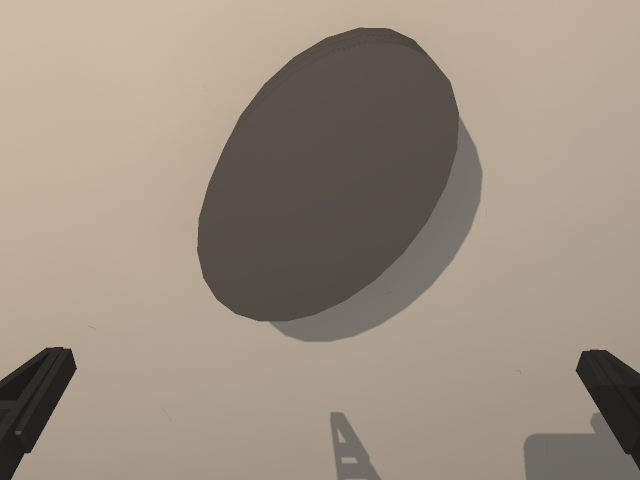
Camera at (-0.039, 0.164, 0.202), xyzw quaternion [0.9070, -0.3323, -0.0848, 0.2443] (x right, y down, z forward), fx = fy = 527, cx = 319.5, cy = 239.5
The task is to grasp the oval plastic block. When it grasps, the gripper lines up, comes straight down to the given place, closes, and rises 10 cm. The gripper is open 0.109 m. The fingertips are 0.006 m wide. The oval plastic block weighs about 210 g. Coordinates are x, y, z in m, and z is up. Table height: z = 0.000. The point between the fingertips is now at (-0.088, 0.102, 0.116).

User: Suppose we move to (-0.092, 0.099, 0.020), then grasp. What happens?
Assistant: It's held firmly, and lifts cleanly.

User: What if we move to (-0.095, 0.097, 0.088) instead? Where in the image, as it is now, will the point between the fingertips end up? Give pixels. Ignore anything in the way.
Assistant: (317, 309)
